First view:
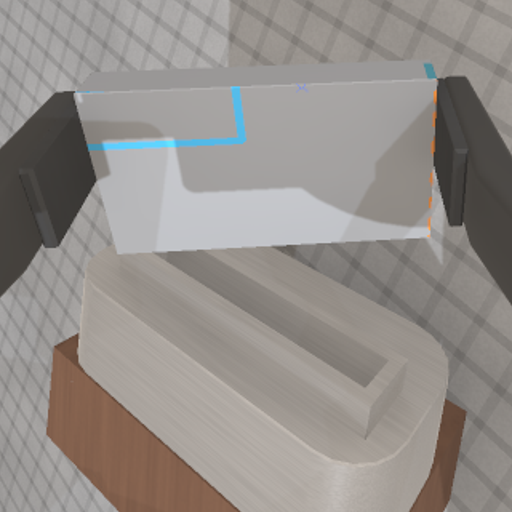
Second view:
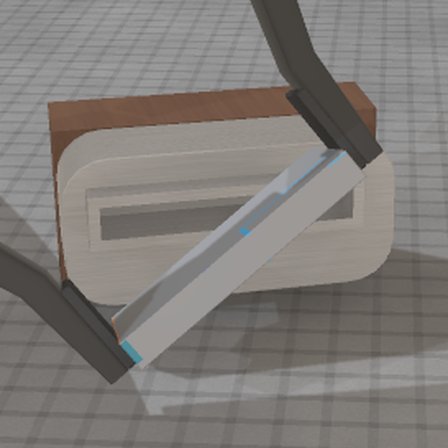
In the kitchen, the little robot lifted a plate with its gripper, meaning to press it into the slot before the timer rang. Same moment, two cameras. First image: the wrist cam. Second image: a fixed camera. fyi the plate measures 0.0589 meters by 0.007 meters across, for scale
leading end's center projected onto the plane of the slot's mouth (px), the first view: (267, 304)
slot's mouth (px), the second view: (229, 213)
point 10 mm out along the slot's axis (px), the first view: (257, 250)
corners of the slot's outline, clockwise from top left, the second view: (99, 208), (353, 186), (353, 218), (101, 240)
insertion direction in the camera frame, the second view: [-0.23, -0.36, 0.90]
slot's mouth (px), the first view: (251, 296)

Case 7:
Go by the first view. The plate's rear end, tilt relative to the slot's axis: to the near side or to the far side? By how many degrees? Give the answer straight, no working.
16° to the near side
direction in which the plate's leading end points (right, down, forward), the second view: [-0.20, -0.03, 0.98]
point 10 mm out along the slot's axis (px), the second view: (236, 230)
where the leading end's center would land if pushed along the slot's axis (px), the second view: (211, 215)

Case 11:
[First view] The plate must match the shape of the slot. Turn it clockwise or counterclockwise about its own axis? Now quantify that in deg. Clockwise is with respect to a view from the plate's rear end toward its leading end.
36° clockwise

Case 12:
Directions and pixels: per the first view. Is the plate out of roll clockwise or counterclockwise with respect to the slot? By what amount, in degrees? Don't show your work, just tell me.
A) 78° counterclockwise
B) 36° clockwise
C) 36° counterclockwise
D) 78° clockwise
C

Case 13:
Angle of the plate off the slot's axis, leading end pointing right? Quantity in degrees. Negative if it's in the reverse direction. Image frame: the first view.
11

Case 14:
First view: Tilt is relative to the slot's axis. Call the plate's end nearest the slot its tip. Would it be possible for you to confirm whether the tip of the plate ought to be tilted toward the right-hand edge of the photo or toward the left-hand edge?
It ought to be tilted toward the left-hand edge.

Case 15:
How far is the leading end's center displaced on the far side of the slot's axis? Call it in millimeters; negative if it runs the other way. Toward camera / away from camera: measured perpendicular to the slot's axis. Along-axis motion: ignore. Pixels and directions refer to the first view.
-2.3
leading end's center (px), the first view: (277, 232)
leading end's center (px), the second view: (222, 243)
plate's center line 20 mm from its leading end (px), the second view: (234, 251)
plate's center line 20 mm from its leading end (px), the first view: (268, 149)
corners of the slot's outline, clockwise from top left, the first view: (139, 244), (170, 230), (388, 360), (365, 388)
